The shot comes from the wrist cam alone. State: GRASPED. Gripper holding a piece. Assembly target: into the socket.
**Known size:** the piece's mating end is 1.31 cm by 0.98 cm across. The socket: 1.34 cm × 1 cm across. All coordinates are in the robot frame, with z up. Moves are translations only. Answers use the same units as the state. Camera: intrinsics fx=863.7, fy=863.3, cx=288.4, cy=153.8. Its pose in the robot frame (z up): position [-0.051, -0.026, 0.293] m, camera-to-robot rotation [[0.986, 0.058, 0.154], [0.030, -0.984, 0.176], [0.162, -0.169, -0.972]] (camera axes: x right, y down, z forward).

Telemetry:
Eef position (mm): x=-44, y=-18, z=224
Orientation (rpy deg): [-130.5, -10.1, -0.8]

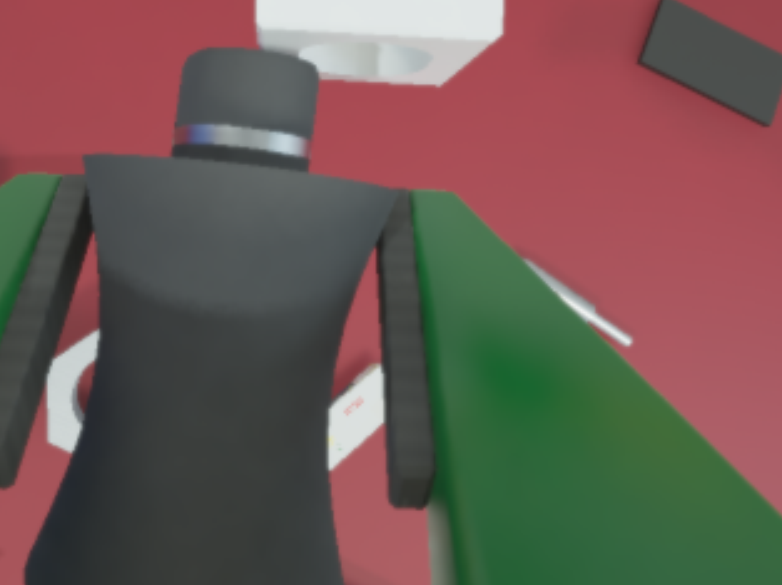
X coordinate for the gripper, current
-44

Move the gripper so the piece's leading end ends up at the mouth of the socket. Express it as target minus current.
x=8, y=0, z=3
